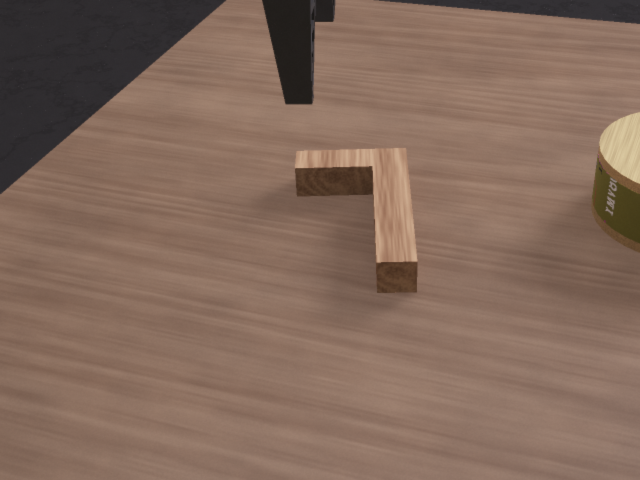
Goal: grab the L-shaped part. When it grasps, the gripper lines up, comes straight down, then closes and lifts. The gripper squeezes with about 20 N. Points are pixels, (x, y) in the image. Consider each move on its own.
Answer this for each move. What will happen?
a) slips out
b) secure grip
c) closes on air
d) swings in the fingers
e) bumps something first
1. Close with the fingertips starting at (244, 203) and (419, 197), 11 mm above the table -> b
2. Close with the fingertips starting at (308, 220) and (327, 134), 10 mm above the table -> b
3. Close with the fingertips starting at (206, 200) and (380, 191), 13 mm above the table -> e
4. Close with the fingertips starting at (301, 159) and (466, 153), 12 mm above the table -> e
